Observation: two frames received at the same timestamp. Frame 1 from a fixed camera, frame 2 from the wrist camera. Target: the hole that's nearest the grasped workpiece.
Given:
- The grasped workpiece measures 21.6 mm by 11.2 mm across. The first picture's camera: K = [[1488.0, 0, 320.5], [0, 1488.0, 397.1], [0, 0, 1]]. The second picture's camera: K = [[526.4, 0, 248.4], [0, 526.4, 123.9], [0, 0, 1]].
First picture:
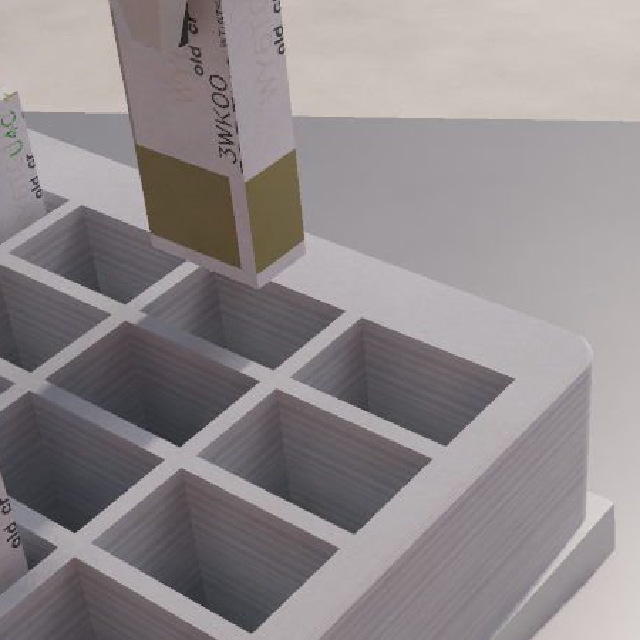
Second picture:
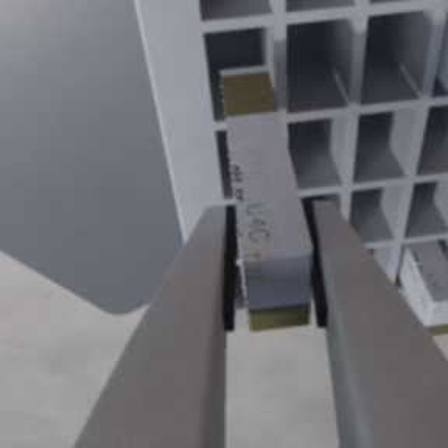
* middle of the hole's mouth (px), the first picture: (241, 310)
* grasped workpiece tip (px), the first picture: (228, 253)
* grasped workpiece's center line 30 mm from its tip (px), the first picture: (203, 74)
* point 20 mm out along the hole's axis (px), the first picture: (226, 202)
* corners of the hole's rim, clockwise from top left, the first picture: (138, 310), (212, 257), (346, 311), (273, 370)
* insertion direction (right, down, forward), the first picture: [0.08, 0.77, 0.63]
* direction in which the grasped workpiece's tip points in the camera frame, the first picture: [0.08, 0.77, 0.63]
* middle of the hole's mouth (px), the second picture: (242, 76)
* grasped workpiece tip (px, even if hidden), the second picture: (246, 103)
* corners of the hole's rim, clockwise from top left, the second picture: (202, 32), (273, 25), (276, 115), (213, 122)
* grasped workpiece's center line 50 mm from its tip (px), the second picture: (275, 271)
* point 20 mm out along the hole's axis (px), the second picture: (250, 123)
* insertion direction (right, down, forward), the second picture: [-0.11, -0.62, 0.78]
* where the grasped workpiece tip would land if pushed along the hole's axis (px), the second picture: (242, 79)
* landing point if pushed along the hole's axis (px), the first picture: (237, 308)
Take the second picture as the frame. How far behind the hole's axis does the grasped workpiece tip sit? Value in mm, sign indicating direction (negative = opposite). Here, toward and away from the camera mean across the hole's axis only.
+1.0
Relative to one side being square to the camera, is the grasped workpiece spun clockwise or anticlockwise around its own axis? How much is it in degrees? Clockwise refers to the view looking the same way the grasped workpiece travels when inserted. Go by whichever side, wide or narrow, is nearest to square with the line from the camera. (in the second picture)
clockwise, 4°
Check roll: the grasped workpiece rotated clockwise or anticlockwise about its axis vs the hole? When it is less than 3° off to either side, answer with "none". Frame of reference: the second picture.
none
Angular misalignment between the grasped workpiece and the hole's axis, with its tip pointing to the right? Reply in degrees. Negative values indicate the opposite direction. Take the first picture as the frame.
0
